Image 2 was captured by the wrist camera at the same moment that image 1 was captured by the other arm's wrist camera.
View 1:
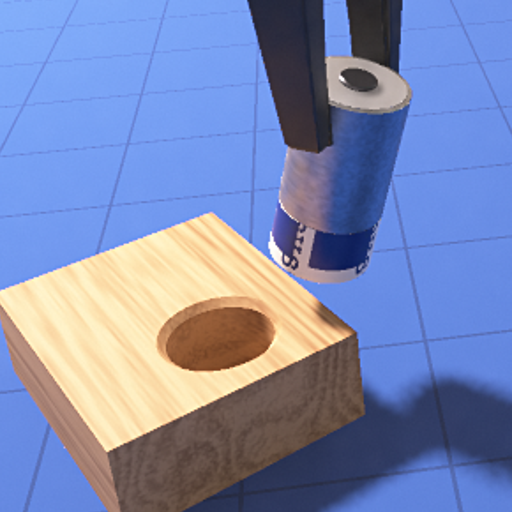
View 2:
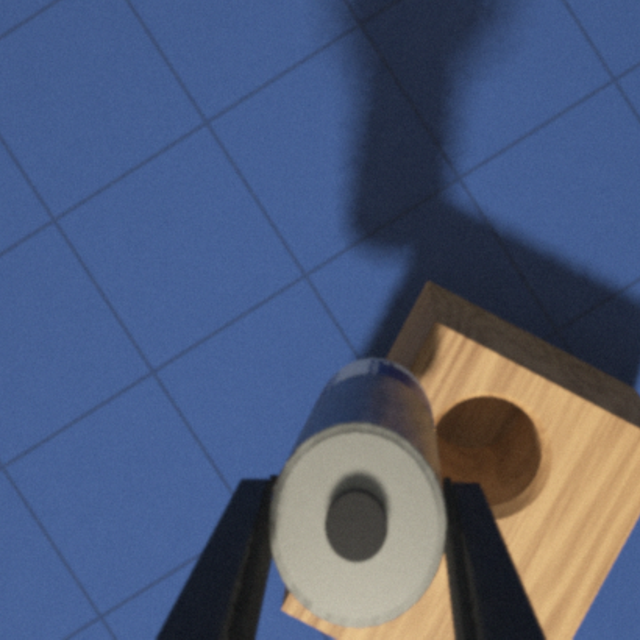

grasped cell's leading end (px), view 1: (320, 251)
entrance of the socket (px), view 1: (219, 331)
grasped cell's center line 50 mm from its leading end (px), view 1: (357, 82)
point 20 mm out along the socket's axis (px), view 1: (208, 262)
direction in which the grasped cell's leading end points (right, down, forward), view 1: [-0.23, 0.84, 0.50]
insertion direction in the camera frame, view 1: [0.04, 0.90, 0.44]
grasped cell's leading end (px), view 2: (373, 423)
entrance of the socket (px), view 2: (487, 456)
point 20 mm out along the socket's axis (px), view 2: (502, 519)
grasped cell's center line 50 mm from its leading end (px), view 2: (356, 522)
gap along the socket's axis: 10.8 mm
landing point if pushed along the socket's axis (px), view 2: (374, 395)
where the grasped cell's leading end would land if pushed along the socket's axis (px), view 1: (324, 286)
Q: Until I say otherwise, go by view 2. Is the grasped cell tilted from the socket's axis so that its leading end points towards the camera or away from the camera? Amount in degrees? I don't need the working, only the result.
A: away, 16 degrees
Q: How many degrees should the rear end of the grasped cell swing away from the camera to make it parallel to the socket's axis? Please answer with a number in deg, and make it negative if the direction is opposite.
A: 16
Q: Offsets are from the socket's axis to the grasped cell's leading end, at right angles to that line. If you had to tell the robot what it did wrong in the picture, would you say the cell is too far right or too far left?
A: I'd say it's too far left.
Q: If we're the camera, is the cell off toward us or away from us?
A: toward us
